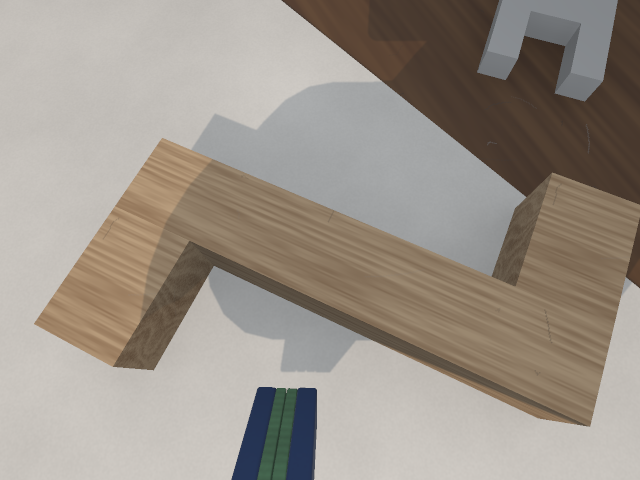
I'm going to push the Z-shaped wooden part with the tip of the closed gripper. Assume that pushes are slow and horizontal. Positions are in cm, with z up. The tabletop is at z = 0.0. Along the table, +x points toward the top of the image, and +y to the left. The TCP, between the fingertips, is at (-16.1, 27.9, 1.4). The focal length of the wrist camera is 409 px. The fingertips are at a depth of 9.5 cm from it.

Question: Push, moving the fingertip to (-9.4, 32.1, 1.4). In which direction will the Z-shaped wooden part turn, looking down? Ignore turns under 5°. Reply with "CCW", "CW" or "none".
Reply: CW
